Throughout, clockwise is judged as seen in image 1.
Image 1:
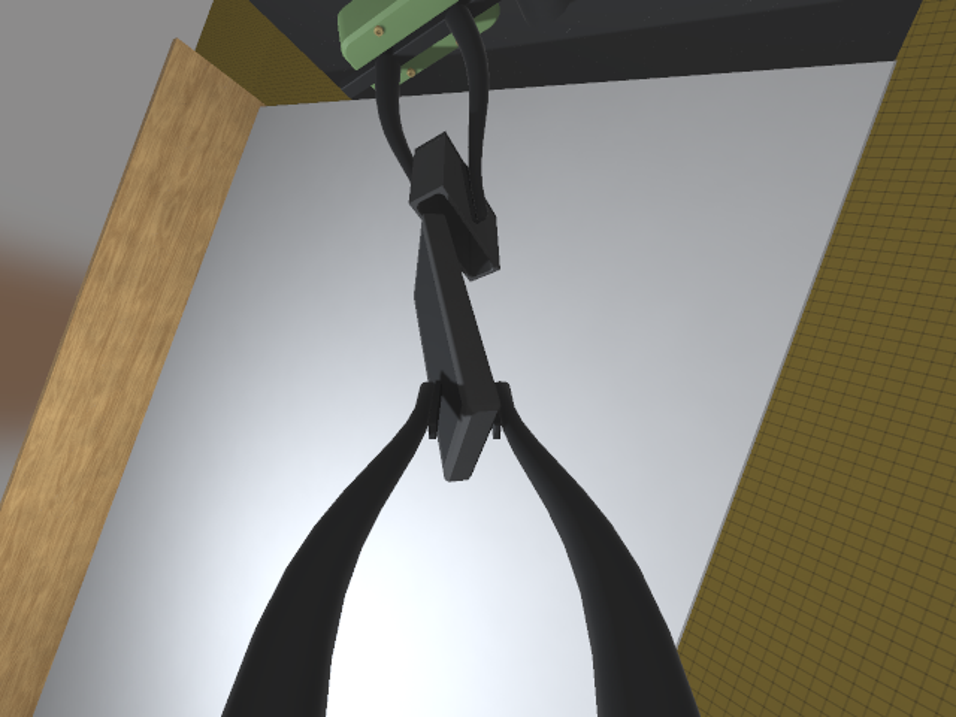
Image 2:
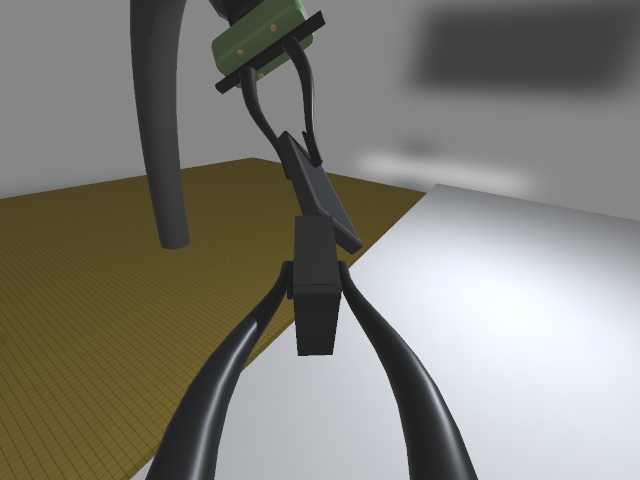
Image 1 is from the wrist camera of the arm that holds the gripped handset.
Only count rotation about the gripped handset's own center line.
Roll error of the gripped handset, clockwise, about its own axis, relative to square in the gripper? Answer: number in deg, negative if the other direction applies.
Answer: +11
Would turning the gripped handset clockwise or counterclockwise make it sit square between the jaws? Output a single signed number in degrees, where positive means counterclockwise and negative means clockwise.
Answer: +11
